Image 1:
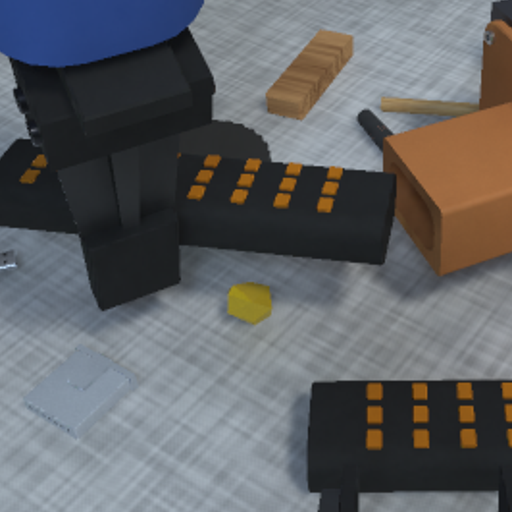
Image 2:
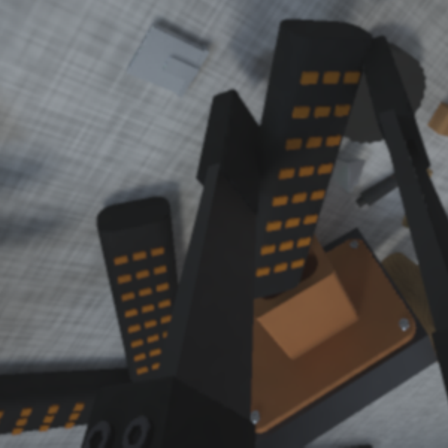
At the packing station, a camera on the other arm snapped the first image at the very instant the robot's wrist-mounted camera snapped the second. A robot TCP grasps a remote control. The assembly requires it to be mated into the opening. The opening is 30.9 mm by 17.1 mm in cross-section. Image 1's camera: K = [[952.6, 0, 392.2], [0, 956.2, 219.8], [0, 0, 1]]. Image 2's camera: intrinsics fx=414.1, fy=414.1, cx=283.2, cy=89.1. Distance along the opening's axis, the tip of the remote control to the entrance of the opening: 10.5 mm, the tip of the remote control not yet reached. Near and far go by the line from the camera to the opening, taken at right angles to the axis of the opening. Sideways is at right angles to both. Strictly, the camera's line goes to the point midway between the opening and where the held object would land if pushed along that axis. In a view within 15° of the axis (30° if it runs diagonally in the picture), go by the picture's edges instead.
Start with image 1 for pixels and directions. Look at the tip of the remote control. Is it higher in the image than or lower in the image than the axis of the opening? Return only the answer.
lower
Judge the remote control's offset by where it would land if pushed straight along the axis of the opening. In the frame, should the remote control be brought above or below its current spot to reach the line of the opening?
Above
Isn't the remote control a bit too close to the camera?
Yes
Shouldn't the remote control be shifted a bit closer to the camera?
No
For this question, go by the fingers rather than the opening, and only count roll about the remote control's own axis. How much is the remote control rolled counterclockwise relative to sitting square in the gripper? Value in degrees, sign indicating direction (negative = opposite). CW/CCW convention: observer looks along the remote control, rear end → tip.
29
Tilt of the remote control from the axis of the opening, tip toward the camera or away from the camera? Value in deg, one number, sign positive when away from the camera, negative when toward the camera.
-24
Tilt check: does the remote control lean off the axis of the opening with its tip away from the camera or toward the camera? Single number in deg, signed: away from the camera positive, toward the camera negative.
-24
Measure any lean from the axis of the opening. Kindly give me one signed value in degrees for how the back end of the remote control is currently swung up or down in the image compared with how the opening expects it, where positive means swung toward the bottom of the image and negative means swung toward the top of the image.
-22°
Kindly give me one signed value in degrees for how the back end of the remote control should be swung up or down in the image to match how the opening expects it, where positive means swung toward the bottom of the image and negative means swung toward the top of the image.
+22°
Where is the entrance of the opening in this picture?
(410, 205)
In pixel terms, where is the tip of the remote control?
(389, 218)
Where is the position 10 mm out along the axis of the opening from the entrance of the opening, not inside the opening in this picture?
(380, 215)
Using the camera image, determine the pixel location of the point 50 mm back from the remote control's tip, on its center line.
(217, 201)
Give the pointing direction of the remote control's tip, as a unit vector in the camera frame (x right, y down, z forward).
[0.99, 0.10, -0.09]
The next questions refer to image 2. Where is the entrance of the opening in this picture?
(285, 271)
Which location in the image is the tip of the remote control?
(265, 278)
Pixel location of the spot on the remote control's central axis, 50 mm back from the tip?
(287, 188)
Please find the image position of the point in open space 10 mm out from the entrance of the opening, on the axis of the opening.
(278, 260)
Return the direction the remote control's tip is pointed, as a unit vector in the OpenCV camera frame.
[-0.19, 0.88, 0.44]
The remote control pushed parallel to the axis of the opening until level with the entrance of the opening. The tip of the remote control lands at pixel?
(274, 290)
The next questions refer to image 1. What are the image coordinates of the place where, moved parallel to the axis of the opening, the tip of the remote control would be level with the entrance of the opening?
(423, 208)
